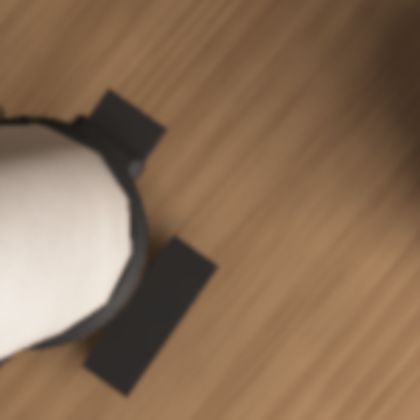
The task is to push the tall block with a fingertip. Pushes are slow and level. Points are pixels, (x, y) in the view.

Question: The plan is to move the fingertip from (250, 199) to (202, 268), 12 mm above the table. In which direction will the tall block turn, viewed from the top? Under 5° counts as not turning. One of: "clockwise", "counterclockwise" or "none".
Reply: none
